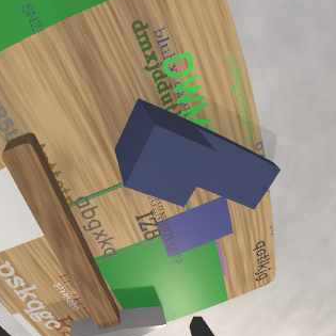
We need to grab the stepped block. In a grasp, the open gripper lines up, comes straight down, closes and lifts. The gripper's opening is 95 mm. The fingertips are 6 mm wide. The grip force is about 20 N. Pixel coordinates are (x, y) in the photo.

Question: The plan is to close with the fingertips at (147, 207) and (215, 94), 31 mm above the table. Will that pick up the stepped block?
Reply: Yes
